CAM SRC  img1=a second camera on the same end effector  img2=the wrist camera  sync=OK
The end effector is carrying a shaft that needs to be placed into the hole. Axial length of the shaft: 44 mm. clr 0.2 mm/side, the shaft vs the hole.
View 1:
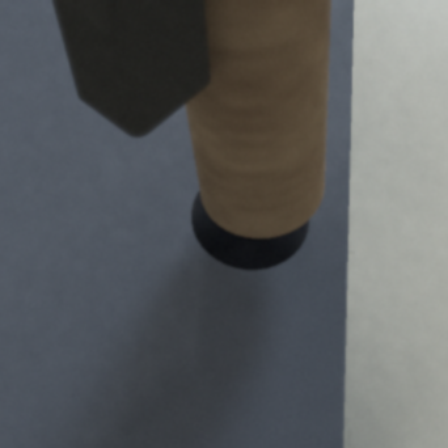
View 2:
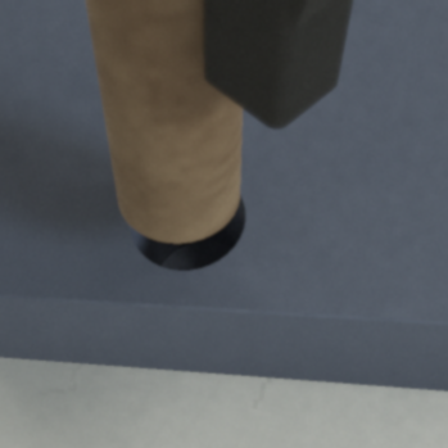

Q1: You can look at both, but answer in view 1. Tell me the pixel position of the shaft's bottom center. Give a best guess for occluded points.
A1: (262, 195)

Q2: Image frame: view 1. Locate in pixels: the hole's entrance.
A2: (250, 217)

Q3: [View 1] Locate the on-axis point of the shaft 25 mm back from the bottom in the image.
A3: (252, 48)

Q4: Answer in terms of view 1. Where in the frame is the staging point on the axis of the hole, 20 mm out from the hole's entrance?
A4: (263, 127)

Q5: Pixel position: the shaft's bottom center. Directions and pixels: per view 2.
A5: (179, 203)

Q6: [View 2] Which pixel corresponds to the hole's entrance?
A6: (187, 218)

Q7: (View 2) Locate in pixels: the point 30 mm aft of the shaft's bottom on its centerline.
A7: (166, 11)

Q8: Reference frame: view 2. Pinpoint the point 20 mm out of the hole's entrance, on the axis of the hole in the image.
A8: (165, 129)

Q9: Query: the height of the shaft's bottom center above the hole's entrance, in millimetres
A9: 5.9 mm

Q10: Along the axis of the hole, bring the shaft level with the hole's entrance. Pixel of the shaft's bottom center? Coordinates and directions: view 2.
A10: (185, 226)

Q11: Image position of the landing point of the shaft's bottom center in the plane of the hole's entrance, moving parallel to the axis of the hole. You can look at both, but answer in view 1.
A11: (258, 218)

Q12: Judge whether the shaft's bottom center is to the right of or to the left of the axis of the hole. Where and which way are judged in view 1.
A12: Right

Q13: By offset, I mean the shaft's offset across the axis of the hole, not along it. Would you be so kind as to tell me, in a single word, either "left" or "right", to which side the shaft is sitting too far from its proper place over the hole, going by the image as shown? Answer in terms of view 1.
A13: right

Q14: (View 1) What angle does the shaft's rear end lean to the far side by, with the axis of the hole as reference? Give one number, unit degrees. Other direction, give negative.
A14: +4

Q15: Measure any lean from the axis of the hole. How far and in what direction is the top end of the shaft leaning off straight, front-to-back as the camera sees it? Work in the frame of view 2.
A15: 6° away from the camera

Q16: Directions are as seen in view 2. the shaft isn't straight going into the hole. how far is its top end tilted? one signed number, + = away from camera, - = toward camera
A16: +6°
